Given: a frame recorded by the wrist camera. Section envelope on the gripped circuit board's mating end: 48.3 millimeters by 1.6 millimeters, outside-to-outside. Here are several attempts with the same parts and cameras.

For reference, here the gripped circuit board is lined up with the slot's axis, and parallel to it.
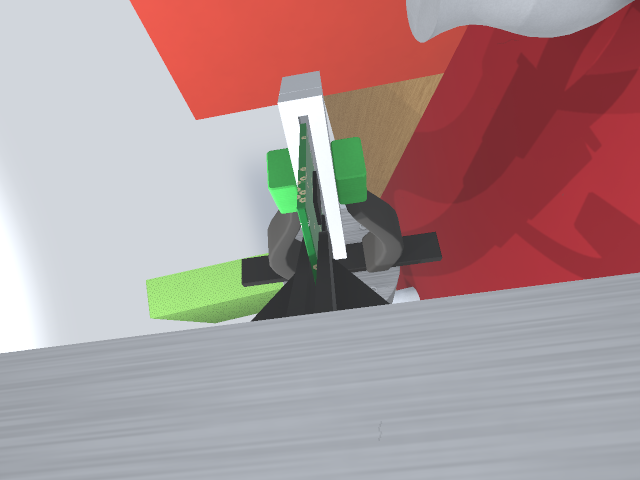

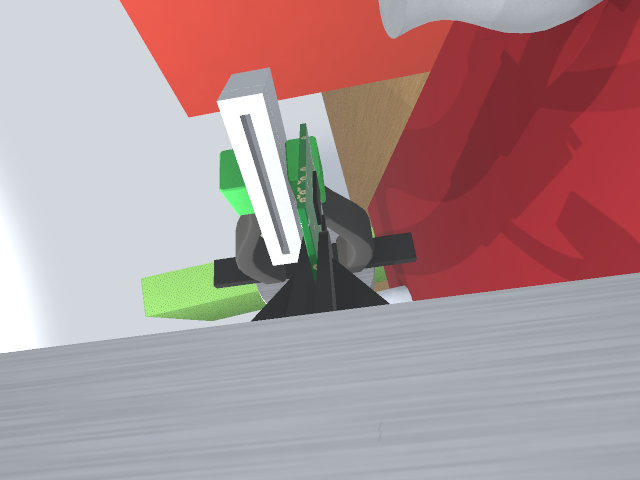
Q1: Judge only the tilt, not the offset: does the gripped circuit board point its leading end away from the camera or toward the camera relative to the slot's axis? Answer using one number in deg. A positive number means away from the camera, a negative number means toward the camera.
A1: 0

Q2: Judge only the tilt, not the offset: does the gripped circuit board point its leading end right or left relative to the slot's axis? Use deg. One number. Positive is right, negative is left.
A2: 0

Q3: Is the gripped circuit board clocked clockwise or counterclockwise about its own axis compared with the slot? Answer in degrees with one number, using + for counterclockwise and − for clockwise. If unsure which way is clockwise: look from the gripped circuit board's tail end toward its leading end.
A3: 0
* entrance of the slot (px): [268, 194]
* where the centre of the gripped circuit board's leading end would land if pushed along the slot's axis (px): [317, 198]

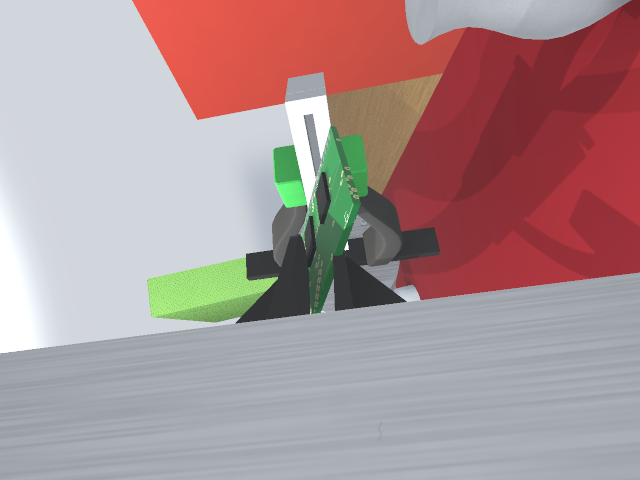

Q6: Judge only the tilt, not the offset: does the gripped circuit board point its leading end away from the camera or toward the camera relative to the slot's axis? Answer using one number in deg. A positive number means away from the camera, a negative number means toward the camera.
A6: 2

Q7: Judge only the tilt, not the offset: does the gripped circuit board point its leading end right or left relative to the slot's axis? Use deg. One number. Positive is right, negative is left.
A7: -3

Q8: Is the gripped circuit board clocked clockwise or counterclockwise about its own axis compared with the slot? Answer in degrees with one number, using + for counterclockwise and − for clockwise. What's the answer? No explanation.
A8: -24
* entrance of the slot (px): [321, 187]
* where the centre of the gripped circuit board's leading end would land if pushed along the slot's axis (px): [311, 183]

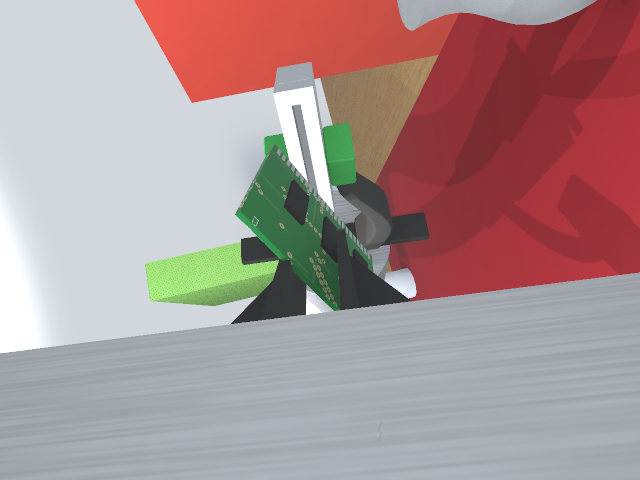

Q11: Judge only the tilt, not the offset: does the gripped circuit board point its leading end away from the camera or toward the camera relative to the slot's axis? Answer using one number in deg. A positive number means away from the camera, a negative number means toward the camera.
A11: 9

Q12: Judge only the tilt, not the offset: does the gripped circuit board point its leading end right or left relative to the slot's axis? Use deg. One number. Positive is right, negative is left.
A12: 5

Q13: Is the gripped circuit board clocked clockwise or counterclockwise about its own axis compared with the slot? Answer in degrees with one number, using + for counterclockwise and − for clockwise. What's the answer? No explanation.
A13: 30
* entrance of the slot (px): [310, 175]
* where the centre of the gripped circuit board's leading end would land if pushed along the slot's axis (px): [323, 175]

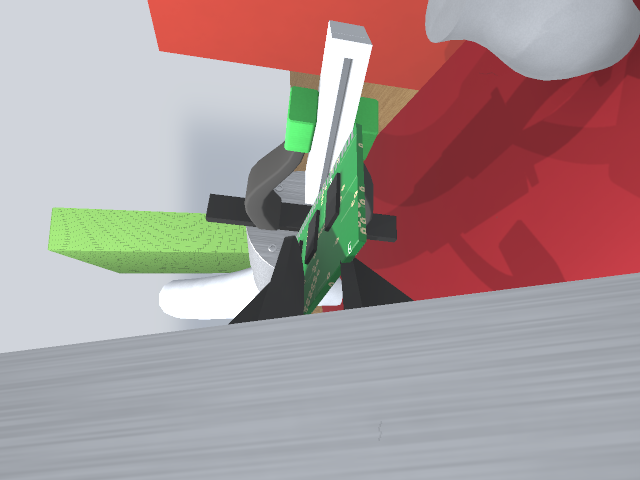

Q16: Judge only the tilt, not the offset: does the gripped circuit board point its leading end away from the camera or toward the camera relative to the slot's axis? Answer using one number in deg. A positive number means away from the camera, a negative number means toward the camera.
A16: -6

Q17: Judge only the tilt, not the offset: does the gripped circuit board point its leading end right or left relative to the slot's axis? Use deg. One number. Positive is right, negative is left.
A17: 5

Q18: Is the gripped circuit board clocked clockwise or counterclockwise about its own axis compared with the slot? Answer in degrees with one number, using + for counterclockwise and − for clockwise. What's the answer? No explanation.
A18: -13
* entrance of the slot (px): [333, 136]
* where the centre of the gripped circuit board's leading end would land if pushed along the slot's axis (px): [321, 151]

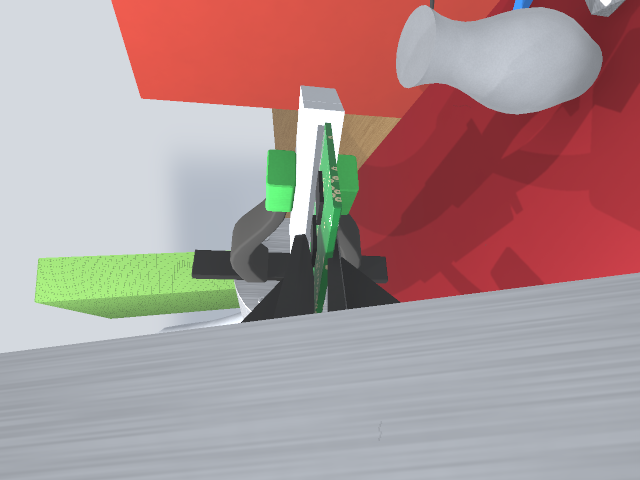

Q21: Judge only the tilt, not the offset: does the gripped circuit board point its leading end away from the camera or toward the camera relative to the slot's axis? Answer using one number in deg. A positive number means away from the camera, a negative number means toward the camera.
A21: -1

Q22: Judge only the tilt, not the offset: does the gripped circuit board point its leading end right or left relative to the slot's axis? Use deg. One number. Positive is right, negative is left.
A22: 3

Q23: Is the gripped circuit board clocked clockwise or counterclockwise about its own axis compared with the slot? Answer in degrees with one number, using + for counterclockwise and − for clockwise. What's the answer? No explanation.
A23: 0
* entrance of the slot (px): [313, 197]
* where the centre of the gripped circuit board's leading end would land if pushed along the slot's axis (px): [315, 184]

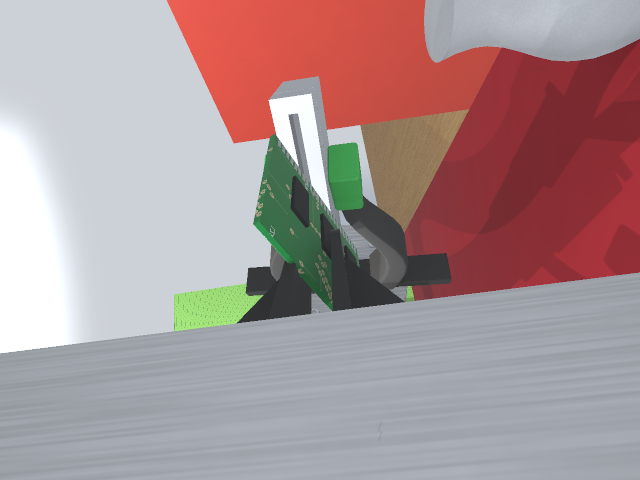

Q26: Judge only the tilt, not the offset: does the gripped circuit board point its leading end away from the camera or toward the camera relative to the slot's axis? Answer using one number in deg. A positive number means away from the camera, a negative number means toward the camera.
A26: -3

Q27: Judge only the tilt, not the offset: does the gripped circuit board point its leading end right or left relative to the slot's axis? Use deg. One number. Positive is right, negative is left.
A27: -7

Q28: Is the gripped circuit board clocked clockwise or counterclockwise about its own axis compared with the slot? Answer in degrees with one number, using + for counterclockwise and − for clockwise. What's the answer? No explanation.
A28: 21
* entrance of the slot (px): [308, 193]
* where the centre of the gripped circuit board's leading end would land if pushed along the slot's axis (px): [319, 194]
